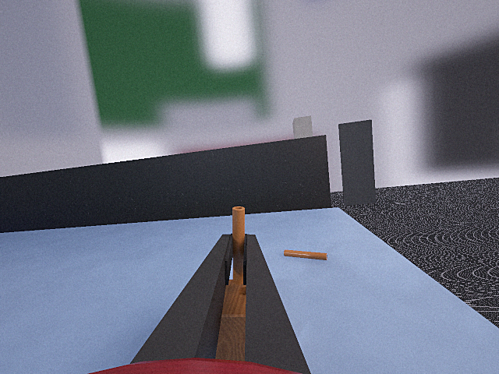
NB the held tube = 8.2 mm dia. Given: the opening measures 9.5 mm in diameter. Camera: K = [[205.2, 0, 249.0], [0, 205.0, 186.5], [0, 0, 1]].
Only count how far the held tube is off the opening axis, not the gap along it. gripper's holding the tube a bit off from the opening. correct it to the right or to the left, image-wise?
to the right

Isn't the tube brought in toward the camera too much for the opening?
No

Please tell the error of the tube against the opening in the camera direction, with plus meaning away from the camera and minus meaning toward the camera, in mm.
+2 mm

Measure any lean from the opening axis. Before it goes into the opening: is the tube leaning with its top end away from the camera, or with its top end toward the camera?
toward

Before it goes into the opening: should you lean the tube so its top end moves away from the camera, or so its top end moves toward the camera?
away

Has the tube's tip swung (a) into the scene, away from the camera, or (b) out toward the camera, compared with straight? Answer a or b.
a

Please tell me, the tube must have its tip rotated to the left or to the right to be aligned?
To the right.

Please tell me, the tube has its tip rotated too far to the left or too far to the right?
Too far to the left.
